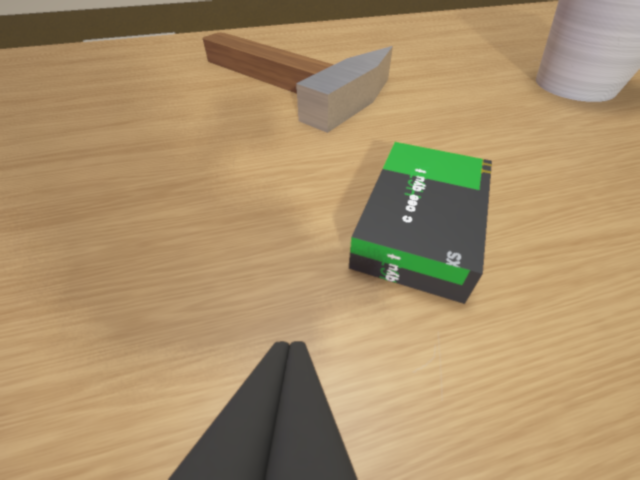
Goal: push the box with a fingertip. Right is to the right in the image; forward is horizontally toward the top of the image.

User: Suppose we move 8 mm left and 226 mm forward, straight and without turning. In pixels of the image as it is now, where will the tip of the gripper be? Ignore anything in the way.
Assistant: (297, 77)

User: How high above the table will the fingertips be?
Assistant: 14 mm

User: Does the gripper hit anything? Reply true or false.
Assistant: true

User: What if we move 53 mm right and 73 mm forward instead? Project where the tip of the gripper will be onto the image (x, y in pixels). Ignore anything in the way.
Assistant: (410, 205)

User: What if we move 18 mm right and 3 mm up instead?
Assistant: (345, 348)

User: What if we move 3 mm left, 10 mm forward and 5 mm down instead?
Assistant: (283, 331)

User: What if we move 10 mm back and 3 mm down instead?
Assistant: (289, 386)
